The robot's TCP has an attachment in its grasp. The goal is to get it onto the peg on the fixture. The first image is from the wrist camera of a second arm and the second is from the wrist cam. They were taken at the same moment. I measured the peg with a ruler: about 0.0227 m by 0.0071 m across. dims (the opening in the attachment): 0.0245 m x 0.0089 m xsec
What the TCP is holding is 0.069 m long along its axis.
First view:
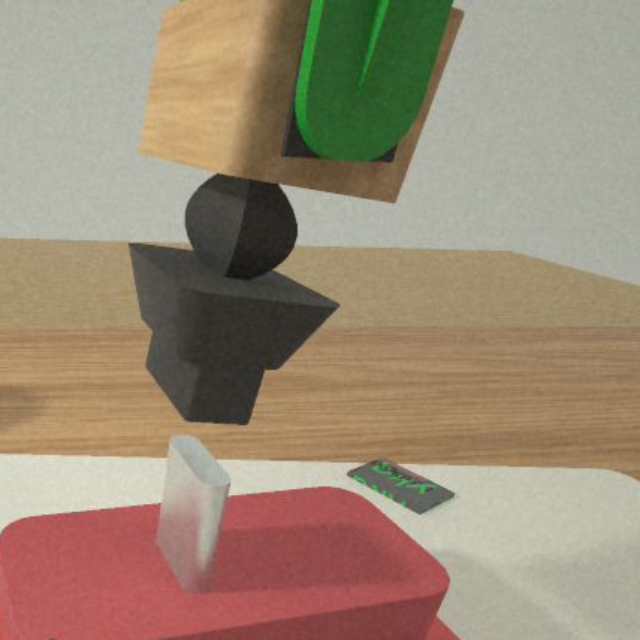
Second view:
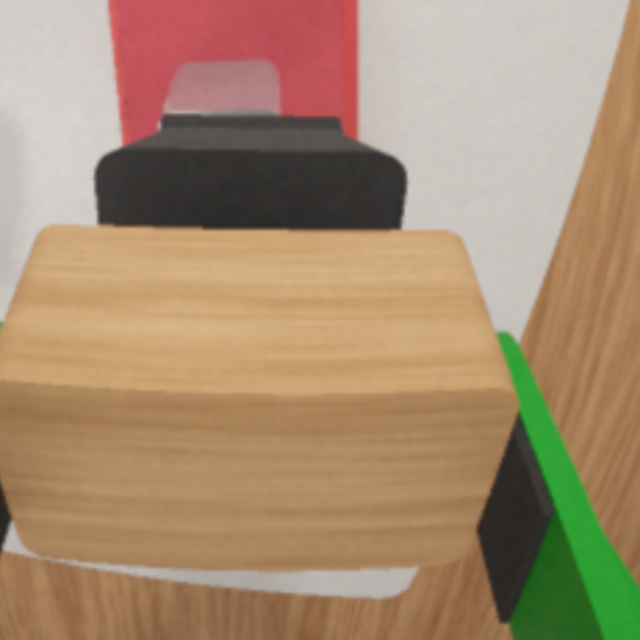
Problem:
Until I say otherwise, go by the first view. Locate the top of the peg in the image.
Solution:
(198,458)
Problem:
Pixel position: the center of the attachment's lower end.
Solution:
(192,393)
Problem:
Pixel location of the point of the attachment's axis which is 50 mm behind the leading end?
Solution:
(257,139)
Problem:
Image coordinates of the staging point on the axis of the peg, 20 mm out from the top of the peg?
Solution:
(212,373)
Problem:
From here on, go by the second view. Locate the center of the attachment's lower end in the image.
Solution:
(250,151)
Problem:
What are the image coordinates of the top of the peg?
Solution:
(219,128)
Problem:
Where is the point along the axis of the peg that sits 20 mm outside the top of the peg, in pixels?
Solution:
(214,176)
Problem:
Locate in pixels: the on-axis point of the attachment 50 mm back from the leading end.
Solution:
(247,364)
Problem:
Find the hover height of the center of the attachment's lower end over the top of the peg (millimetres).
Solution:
13.0 mm
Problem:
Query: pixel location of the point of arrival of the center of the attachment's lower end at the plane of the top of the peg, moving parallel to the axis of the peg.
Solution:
(251,122)
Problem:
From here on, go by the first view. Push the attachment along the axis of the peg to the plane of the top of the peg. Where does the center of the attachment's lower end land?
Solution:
(184,446)
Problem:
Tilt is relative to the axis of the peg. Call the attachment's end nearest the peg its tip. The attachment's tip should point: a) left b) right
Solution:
b
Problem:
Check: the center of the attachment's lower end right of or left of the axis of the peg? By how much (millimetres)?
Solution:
left, 3.5 mm
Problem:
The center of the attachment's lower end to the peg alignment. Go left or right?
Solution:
right
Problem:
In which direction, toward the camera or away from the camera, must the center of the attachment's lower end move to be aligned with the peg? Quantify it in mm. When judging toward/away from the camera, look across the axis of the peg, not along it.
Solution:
toward, 4.7 mm
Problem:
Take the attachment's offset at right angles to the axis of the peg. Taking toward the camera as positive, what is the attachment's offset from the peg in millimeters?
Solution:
-4.7 mm
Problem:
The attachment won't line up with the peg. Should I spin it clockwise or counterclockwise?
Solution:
Spin it 4° counterclockwise.
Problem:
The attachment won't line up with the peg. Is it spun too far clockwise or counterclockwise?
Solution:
It's spun 4° too far clockwise.
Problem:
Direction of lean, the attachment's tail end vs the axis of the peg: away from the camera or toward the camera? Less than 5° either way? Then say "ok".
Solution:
ok
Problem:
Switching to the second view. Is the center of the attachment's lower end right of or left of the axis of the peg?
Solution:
right
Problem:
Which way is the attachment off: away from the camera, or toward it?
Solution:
toward
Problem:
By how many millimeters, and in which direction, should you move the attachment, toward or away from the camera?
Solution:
1.7 mm away from the camera
